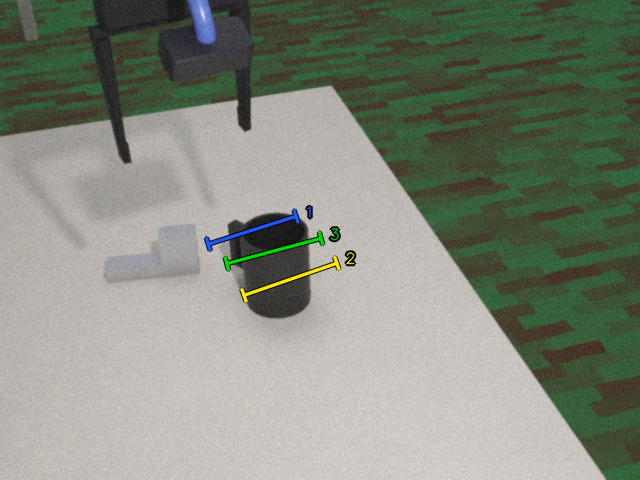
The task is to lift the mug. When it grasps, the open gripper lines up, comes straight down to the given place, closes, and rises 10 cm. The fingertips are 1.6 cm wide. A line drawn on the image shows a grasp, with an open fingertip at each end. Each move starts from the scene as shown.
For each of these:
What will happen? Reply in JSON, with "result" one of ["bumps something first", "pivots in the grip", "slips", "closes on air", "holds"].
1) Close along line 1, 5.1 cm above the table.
{"result": "holds"}
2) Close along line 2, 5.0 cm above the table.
{"result": "slips"}
